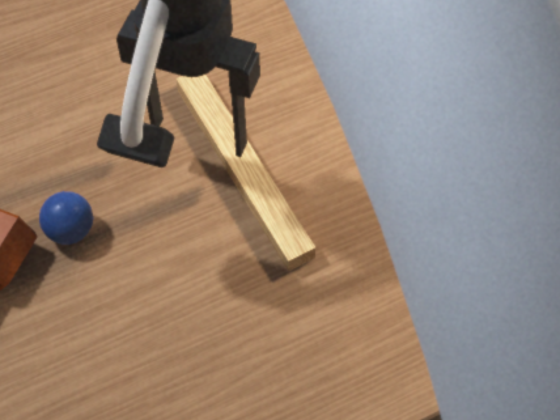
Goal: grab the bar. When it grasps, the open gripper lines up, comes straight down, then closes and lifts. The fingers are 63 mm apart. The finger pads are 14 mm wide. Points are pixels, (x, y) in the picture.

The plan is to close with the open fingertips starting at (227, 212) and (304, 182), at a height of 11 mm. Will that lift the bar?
Yes
